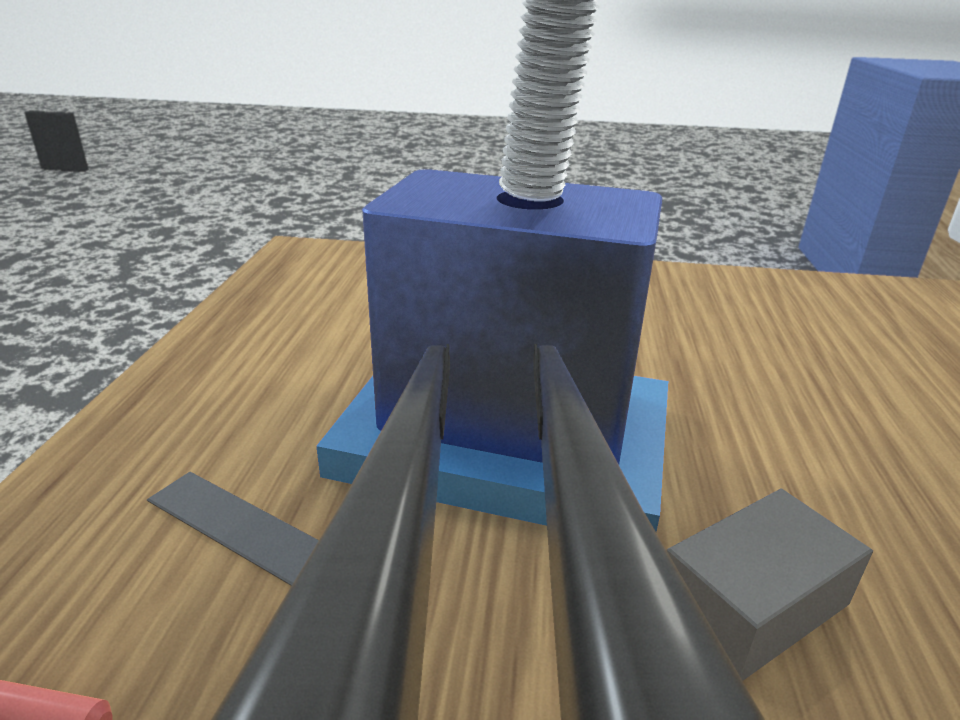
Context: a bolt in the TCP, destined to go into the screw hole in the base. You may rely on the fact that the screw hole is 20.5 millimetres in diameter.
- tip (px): (530, 188)
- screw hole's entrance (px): (530, 199)
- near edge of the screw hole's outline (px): (529, 209)
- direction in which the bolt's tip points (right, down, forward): [-0.11, 0.79, 0.61]
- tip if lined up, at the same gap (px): (530, 188)
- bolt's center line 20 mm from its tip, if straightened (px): (535, 118)
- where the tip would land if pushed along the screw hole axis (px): (530, 199)
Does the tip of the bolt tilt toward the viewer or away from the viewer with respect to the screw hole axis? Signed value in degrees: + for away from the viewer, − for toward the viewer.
7.0
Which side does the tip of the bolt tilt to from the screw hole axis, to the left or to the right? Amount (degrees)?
5.4° left
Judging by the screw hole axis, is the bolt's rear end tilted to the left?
no
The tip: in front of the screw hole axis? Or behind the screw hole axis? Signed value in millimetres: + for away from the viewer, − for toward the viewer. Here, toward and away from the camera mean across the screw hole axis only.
0.0
